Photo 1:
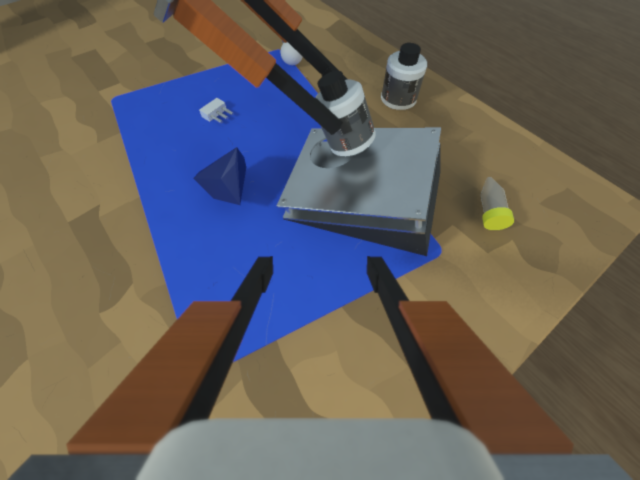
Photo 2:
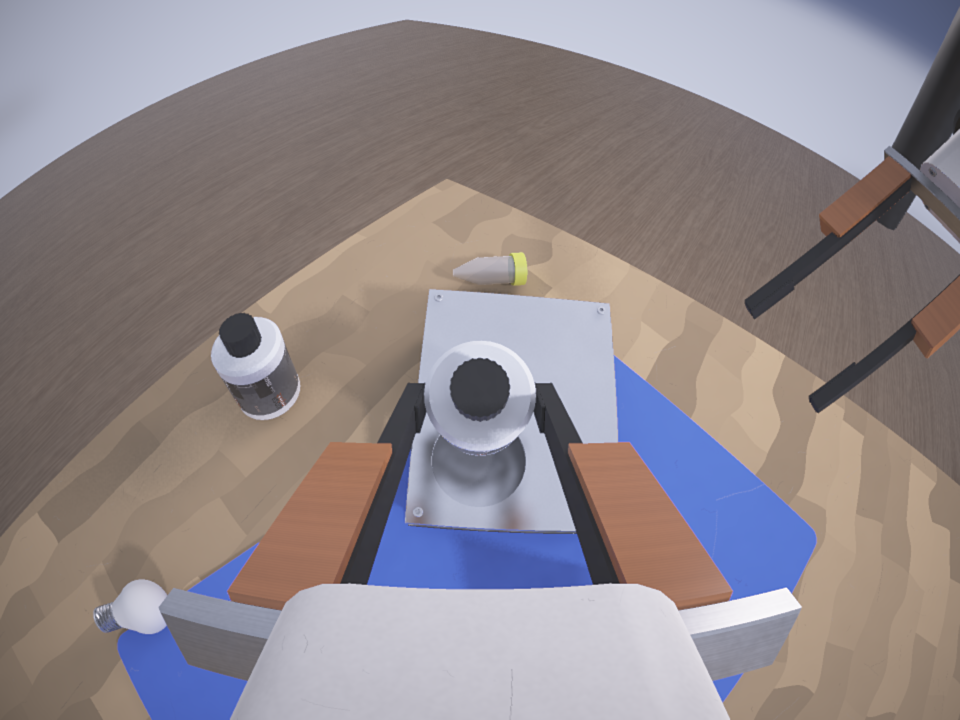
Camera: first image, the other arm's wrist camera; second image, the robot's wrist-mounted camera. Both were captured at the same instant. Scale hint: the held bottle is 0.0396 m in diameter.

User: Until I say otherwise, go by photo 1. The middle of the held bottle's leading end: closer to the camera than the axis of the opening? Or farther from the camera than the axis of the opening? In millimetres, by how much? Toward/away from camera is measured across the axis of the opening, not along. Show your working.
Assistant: Leading end at (353, 141), opening at (333, 150)
Gap along the axis ≈ 9.5 mm
Pushed straight in, it lands at (355, 150)
Its miss has a component of 5.4 px closer to the camera
Scale that way ≈ 0.75 px/mm
Offset = 5.4 / 0.75 = 7.2 mm
Final answer: closer, 7.2 mm
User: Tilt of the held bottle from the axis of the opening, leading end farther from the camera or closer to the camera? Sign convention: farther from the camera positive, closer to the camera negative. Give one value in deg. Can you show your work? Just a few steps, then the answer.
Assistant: If it were straight, the held bottle would be seen about 51° from end-on
It's seen about 57° from end-on
Its tail end leans 57 - 51 = 6° farther from the camera, so its leading end points closer to the camera
Final answer: -6
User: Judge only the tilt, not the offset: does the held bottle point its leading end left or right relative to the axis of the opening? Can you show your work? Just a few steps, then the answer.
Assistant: Leading end at (353, 141)
50 mm back along its center line: (333, 87)
If it were straight, that would be at (342, 87)
The difference has a component of 8.9 px left
At about 1.39 px/mm, that's 8.9 / 1.39 = 6.4 mm
Its tail end leans asin(6.4 / 50) = 7° that way, so its leading end points right
Final answer: right
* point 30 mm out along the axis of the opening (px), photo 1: (325, 122)
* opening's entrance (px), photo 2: (479, 460)
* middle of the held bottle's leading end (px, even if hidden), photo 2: (480, 411)
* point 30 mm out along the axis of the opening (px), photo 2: (482, 445)
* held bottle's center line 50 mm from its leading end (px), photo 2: (480, 390)
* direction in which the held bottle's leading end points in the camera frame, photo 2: [0.00, 0.25, 0.97]
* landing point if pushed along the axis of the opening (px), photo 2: (479, 417)
